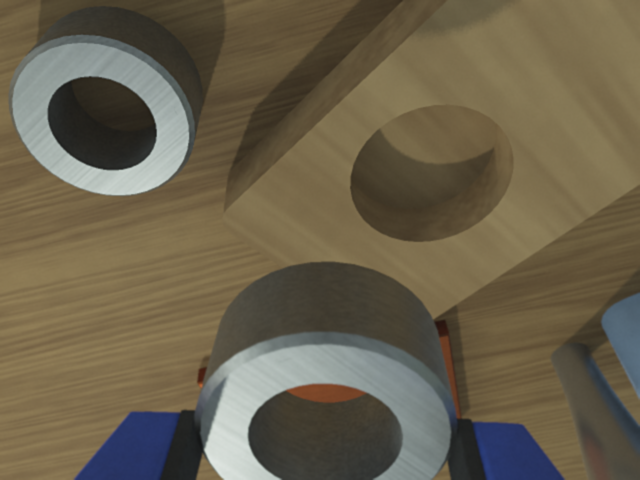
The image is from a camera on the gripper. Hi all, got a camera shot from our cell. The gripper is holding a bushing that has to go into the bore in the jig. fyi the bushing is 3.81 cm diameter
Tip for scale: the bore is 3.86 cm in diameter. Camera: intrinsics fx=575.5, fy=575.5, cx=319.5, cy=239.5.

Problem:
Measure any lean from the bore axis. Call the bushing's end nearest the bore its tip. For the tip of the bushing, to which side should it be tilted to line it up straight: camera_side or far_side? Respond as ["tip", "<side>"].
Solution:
["tip", "camera_side"]

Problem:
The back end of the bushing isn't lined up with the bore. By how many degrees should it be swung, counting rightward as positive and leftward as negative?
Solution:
+2°

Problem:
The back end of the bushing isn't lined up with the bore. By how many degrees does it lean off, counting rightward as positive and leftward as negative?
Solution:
-2°

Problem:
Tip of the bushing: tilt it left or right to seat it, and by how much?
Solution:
Left by 2°

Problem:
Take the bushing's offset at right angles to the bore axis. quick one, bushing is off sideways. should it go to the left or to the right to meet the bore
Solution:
to the right

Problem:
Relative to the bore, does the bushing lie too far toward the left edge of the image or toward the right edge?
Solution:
It lies too far toward the left edge.
